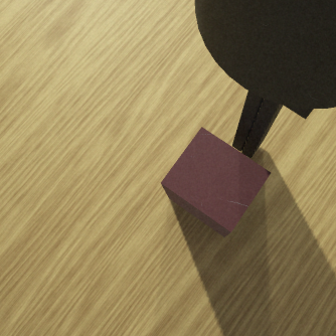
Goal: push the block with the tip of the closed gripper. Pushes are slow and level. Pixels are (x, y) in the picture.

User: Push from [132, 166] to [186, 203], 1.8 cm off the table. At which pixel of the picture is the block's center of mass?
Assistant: [214, 187]

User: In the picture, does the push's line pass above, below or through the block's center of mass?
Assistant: Below it

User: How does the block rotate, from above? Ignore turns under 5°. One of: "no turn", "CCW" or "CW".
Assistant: CCW
